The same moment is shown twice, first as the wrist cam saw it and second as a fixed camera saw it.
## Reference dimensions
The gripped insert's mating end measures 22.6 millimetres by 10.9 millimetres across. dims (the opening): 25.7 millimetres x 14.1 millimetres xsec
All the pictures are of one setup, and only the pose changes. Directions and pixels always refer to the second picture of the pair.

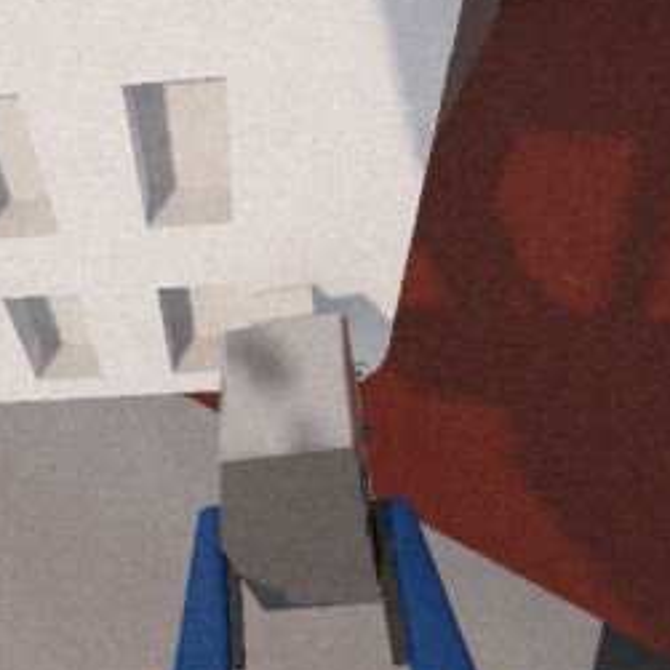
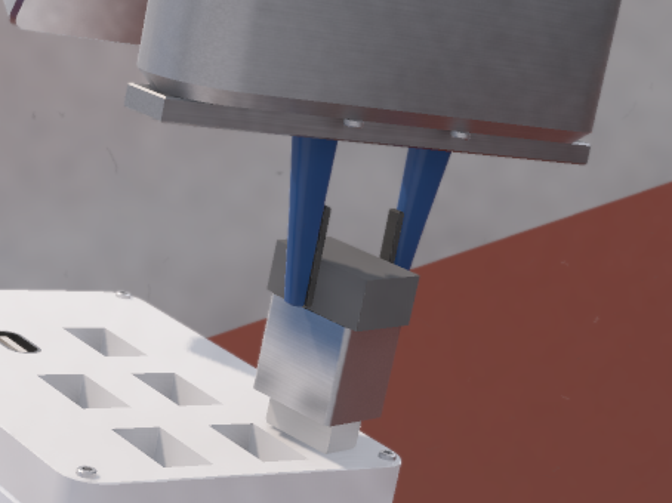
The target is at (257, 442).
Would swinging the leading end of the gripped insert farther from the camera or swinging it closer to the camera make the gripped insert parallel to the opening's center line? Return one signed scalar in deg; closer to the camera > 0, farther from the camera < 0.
+2
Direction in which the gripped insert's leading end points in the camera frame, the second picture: [-0.22, 0.95, 0.24]
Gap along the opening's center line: 1 mm

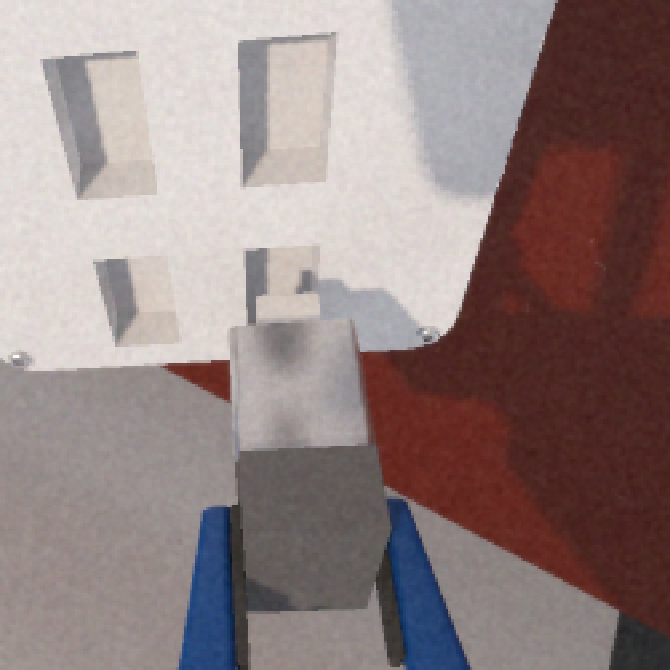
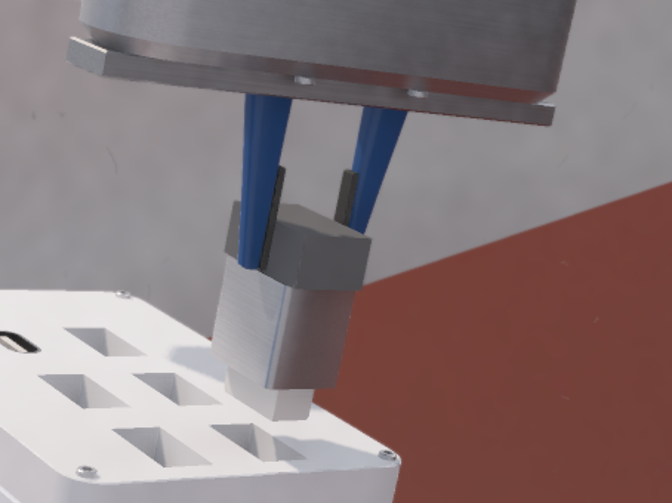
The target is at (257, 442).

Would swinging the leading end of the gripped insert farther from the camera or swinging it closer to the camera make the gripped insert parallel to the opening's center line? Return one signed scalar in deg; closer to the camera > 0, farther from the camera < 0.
0
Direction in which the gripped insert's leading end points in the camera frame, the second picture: [-0.21, 0.96, 0.20]
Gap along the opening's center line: 10 mm

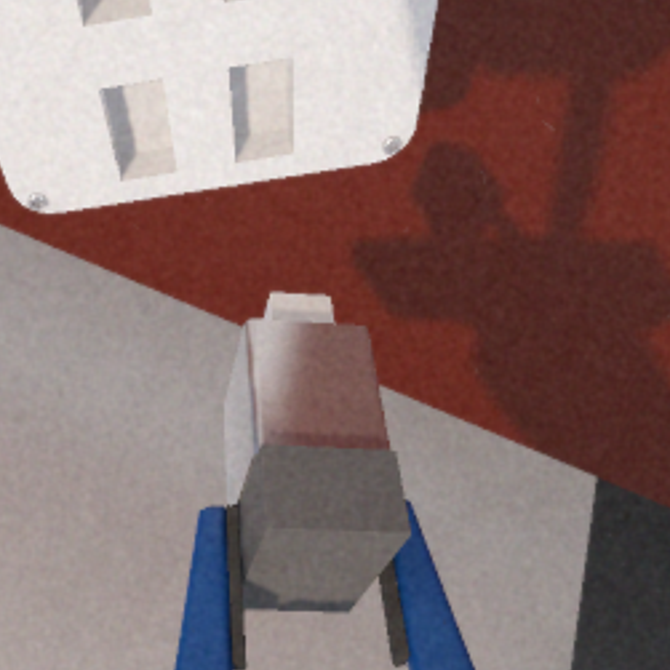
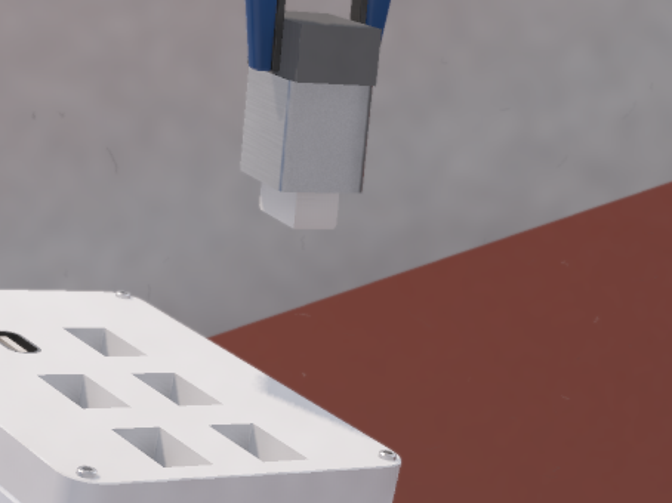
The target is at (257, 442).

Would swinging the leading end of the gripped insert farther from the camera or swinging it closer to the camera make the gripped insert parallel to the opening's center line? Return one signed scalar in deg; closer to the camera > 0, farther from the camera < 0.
0
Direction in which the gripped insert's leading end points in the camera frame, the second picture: [-0.11, 0.97, 0.21]
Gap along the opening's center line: 59 mm

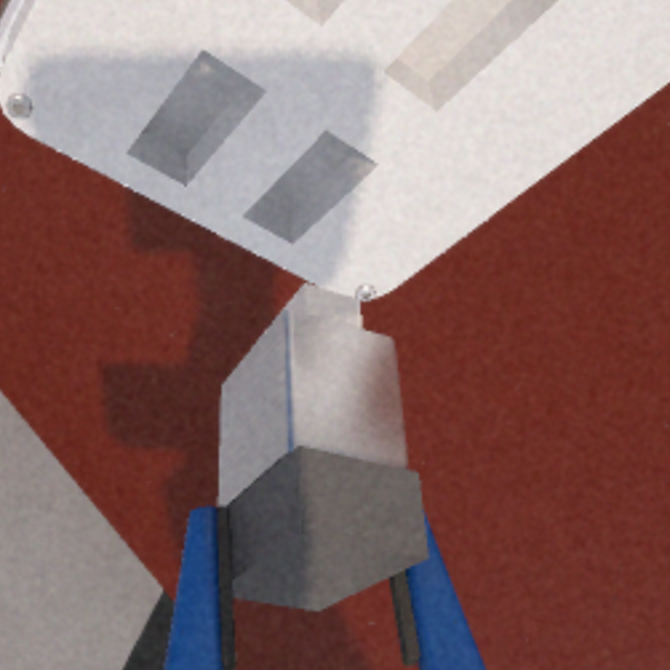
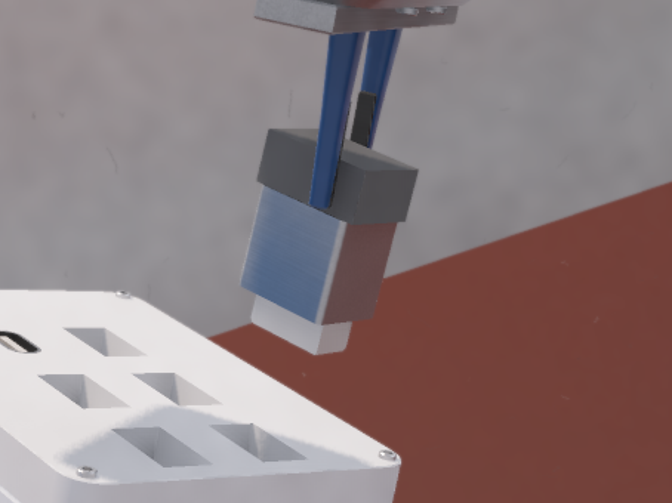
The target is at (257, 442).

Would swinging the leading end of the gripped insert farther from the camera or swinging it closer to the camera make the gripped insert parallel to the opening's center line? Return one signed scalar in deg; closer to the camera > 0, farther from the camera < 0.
+3
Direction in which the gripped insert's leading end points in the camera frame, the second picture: [-0.25, 0.94, 0.25]
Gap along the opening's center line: 30 mm
